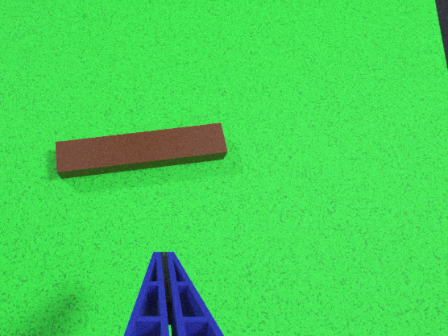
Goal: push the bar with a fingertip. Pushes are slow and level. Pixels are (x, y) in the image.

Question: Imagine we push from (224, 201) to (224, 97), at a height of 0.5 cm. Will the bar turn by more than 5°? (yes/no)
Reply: yes
